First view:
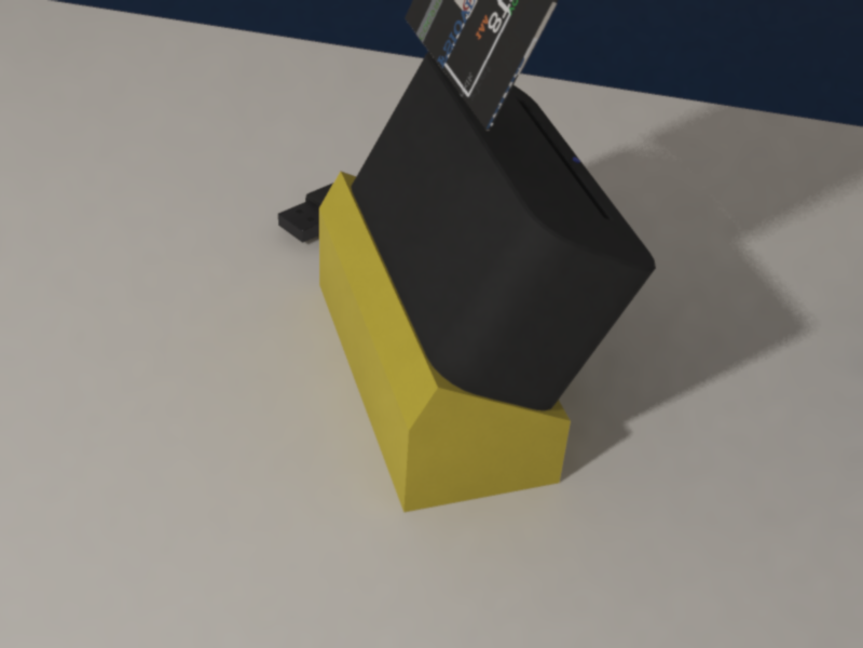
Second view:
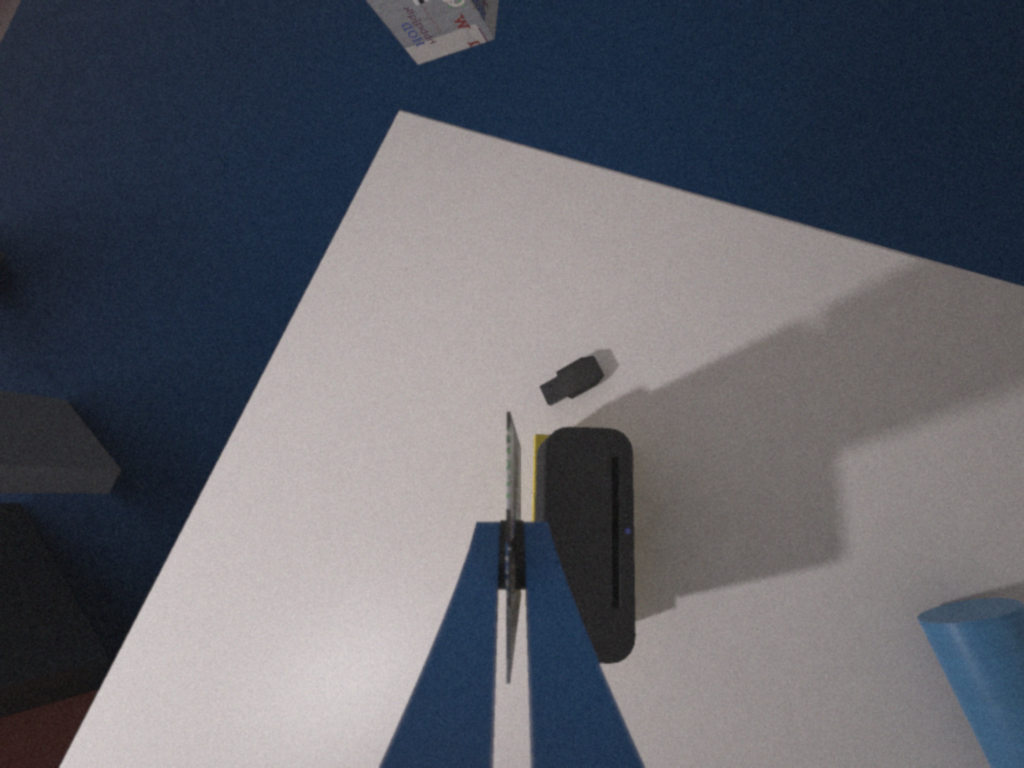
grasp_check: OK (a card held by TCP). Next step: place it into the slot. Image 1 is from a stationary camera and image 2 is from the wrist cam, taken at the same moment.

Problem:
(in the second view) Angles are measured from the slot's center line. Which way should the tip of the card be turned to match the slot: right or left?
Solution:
Left
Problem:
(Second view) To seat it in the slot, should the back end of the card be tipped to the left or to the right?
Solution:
right
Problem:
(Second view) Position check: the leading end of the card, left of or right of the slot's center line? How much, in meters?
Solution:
Left, 0.0370 m
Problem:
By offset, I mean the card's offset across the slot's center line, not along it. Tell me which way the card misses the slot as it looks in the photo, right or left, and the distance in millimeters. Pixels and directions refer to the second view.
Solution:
Left, 37.0 millimeters
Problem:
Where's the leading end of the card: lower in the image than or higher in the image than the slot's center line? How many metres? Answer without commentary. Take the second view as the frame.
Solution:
Higher, 0.0044 m
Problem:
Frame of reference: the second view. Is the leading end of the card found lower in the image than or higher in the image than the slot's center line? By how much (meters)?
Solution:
Higher, 0.0044 m
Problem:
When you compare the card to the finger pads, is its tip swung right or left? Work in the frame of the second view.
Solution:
Right
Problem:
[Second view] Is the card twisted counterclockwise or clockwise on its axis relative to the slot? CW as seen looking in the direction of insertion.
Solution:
Counterclockwise
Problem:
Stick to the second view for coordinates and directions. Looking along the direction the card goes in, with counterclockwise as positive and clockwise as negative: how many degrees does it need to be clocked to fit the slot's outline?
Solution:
-2°
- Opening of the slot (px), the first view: (561, 154)
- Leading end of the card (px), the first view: (443, 70)
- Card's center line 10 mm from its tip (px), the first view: (463, 30)
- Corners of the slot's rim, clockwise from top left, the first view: (516, 97), (524, 101), (613, 220), (604, 217)
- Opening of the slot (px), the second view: (615, 530)
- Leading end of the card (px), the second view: (519, 519)
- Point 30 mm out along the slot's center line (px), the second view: (636, 537)
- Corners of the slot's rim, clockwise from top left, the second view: (611, 456), (618, 456), (619, 608), (612, 607)
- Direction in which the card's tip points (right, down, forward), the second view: [0.04, 0.21, 0.98]
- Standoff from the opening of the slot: 0.0066 m
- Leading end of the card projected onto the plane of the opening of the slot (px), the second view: (519, 518)
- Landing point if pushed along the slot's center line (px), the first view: (429, 95)
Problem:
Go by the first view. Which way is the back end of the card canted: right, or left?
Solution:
It's canted left.
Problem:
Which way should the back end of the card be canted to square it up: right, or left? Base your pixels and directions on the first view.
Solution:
It should be canted right.
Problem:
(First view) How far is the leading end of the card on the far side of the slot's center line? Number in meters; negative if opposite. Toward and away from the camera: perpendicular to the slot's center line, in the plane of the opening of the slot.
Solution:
-0.0173
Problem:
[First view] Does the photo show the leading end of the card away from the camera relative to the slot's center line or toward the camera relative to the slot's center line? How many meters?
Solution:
Toward, 0.0173 m
